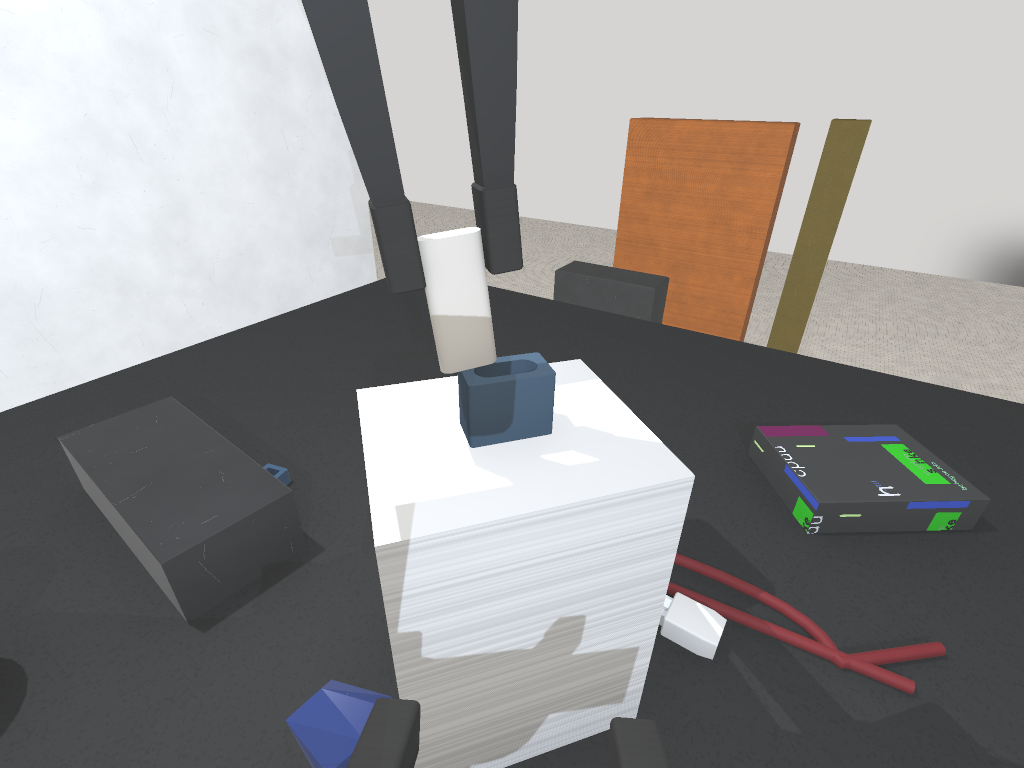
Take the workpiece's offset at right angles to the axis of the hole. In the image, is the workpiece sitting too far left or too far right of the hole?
Left

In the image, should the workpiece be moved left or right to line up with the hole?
Right

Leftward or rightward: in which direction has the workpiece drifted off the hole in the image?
Leftward

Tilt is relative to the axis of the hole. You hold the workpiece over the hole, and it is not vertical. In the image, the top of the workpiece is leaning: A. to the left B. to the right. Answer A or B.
A

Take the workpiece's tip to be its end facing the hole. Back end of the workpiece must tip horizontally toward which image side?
Right

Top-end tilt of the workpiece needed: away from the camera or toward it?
The top end needs tilting 2° away from the camera.

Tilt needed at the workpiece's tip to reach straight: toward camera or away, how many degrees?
Toward, 2°

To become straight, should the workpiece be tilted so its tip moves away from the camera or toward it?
It should be tilted so its tip moves toward the camera.
